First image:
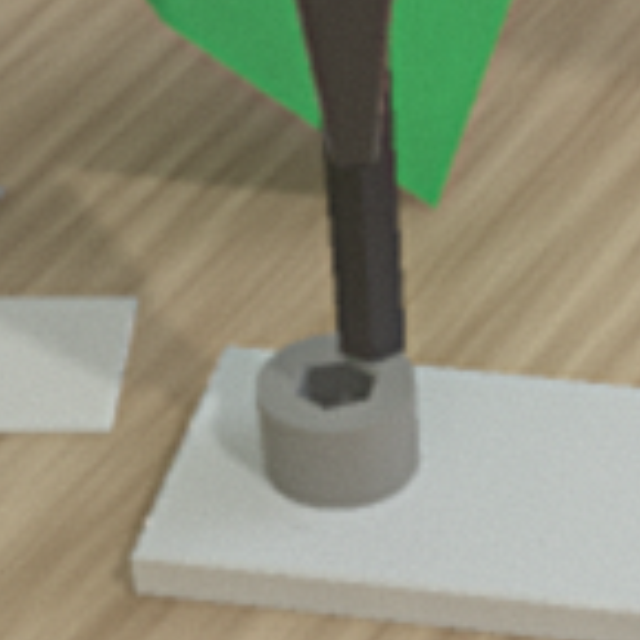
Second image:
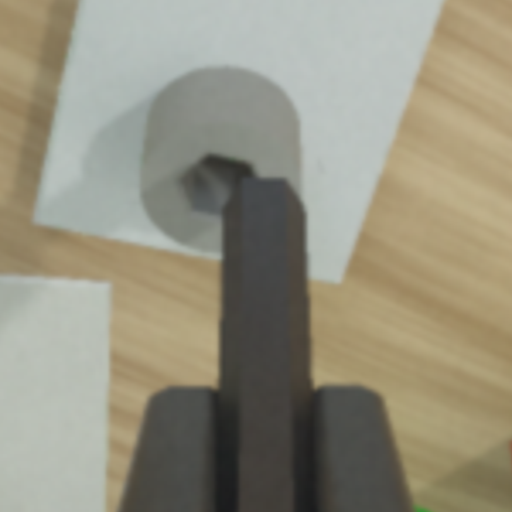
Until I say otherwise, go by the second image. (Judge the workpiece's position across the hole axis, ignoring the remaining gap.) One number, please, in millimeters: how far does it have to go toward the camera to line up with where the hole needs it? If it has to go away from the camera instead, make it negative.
-4.6 mm
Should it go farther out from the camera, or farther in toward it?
Farther out from the camera, 4.6 mm.
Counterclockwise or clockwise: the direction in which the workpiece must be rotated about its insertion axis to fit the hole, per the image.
clockwise
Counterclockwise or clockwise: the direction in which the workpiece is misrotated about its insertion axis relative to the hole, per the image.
counterclockwise
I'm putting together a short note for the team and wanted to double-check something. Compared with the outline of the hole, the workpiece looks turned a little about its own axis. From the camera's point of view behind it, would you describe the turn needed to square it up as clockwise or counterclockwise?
Clockwise
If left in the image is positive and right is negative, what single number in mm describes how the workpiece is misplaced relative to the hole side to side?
-4.6 mm
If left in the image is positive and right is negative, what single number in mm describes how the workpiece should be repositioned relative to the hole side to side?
+4.6 mm
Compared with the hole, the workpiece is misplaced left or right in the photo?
Right
